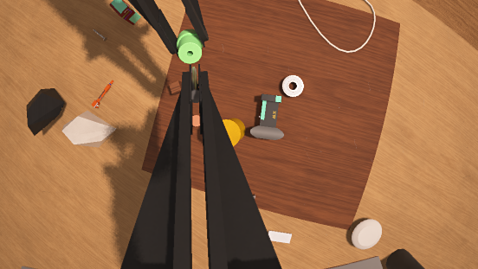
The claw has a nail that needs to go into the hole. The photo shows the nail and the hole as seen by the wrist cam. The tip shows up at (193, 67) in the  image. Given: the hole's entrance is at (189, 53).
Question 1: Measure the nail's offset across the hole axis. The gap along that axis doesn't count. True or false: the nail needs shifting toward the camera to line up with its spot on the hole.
False
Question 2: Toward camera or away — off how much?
2 mm toward the camera.
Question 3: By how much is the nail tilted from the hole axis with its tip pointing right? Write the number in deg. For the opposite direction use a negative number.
-1
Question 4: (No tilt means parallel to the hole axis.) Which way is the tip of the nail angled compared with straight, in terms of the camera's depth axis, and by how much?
Away from the camera, 5°
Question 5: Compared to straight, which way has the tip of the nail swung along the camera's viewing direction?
Away from the camera
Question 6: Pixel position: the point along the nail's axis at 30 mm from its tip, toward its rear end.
(195, 88)
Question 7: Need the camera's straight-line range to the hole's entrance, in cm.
21.7 cm
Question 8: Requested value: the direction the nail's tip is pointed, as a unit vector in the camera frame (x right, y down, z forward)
[-0.05, -0.48, 0.87]
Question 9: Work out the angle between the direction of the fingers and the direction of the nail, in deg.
7°
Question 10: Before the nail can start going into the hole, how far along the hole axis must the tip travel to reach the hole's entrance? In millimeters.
23 mm
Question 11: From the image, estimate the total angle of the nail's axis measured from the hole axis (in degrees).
5°
